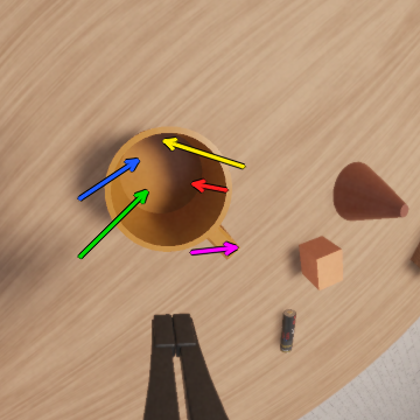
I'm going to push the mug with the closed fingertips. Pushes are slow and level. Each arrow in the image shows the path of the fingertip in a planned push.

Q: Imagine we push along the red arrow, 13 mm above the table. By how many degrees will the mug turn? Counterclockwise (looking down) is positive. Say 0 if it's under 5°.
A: 0
